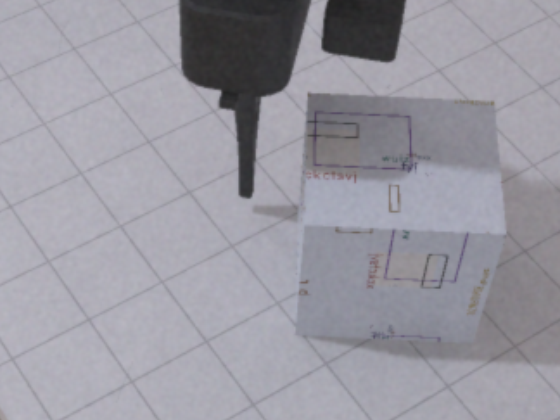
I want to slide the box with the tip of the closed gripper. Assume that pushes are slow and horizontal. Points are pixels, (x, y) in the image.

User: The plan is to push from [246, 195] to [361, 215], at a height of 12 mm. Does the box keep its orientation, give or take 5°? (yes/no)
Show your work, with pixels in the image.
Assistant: In the image, it goes mostly right.
The center of mass is at [392, 221]. Projected to the push's height, it's at [384, 261].
The push's line passes above the center of mass.
Pushing right, above the center of mass, turns it clockwise.
Answer: no
